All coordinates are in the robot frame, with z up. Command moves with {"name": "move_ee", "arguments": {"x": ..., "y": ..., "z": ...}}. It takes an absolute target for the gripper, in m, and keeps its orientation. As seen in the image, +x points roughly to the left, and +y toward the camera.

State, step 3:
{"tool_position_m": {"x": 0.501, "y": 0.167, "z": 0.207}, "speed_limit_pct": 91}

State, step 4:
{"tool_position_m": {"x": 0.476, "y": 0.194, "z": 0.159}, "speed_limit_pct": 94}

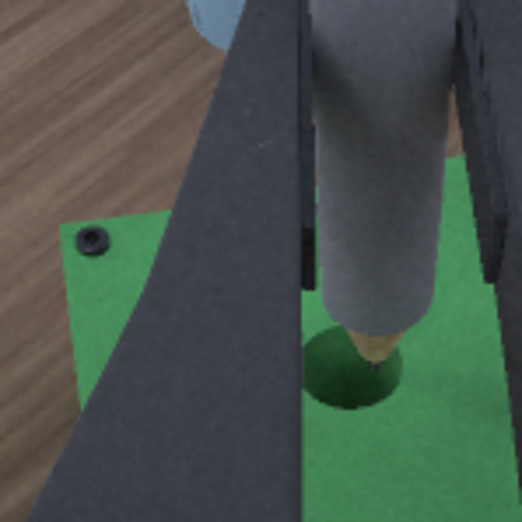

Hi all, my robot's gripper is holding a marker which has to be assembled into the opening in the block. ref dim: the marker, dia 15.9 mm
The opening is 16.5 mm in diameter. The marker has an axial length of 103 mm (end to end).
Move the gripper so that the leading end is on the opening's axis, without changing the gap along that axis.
{"name": "move_ee", "arguments": {"x": 0.480, "y": 0.194, "z": 0.159}}
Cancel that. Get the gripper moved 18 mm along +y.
{"name": "move_ee", "arguments": {"x": 0.476, "y": 0.212, "z": 0.159}}
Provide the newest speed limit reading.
94%
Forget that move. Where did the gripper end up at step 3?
{"x": 0.501, "y": 0.167, "z": 0.207}
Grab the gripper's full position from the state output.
{"x": 0.476, "y": 0.194, "z": 0.159}
